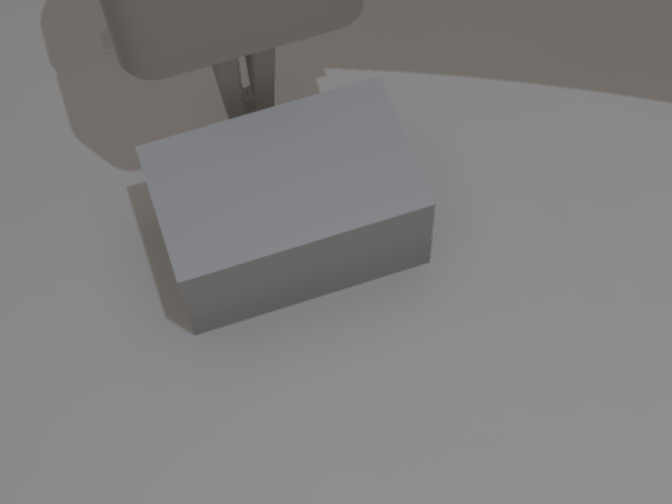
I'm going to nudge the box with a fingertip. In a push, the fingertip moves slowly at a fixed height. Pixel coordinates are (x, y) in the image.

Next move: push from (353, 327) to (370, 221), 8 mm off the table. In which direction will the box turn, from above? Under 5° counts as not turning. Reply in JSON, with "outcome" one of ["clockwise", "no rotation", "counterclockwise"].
{"outcome": "counterclockwise"}
